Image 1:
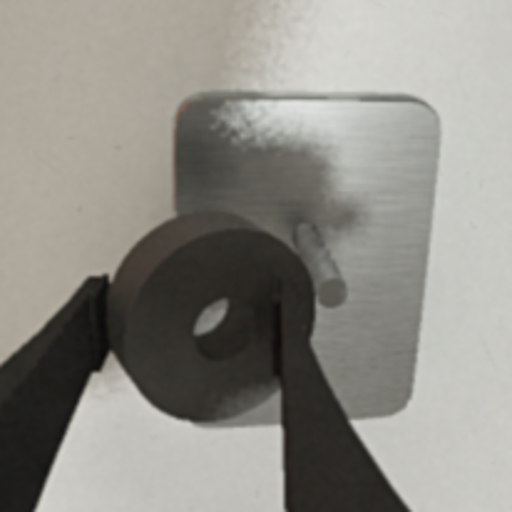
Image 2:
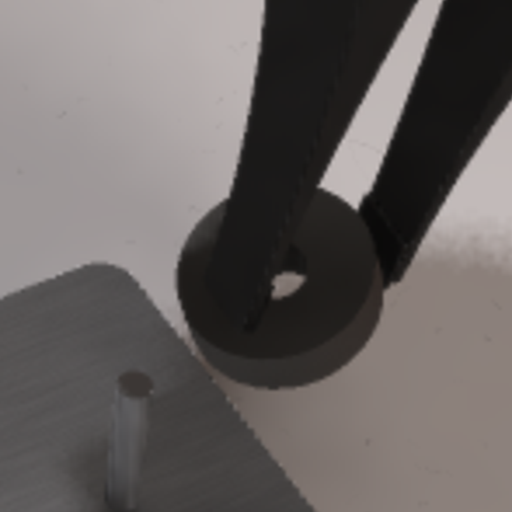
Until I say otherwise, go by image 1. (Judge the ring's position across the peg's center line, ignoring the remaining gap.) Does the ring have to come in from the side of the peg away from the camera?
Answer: No
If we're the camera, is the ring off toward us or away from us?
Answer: toward us
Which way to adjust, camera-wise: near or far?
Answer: Far.
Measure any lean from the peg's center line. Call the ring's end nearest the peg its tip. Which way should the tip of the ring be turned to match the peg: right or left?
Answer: Right
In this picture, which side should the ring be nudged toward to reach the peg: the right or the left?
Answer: It should be nudged toward the right.
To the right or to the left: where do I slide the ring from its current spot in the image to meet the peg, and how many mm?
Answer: To the right, 31 mm
